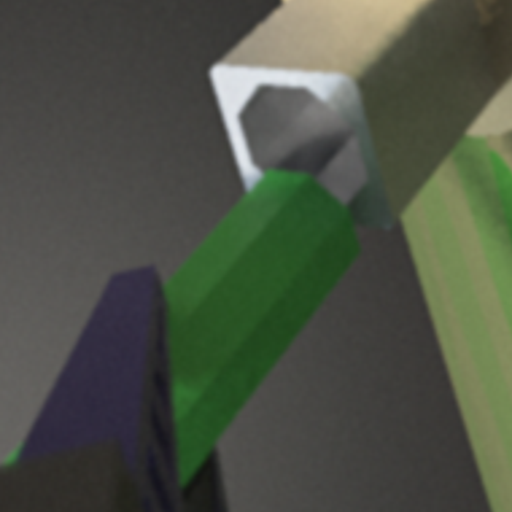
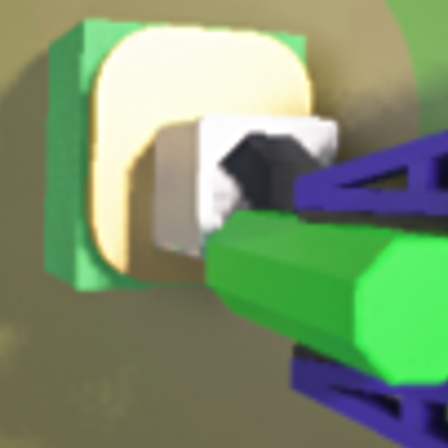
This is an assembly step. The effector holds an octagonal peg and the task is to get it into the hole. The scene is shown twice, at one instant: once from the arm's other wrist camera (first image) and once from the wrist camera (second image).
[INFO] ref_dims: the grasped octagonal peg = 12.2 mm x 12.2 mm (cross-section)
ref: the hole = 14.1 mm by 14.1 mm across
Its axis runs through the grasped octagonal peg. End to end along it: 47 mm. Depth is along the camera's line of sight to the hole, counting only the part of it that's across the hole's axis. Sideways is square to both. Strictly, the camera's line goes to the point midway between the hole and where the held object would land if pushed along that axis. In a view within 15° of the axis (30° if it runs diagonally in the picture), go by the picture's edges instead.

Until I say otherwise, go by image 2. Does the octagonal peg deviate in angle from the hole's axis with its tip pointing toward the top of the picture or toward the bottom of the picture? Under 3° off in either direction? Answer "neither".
neither
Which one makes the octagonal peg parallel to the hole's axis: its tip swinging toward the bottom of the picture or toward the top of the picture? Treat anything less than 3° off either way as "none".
none
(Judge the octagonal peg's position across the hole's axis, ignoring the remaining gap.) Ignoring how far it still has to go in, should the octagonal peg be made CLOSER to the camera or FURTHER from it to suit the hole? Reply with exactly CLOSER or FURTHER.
FURTHER
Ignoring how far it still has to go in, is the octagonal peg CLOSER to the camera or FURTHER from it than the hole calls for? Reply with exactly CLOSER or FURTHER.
CLOSER
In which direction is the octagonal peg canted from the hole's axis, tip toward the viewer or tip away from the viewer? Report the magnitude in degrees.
0.6° toward
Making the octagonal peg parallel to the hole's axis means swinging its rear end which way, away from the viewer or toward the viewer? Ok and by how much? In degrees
0.6° toward
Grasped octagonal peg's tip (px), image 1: (306, 220)
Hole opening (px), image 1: (300, 146)
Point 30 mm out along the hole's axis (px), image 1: (118, 340)
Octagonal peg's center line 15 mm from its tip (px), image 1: (227, 315)
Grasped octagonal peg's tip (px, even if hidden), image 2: (254, 261)
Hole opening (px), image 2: (269, 188)
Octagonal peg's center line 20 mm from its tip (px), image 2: (312, 278)
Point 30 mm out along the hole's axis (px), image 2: (364, 193)
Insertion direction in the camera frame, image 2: [-0.38, 0.00, 0.92]
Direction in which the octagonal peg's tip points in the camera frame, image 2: [-0.39, -0.02, 0.92]
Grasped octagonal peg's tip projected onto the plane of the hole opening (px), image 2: (253, 261)
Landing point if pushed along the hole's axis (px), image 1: (307, 218)
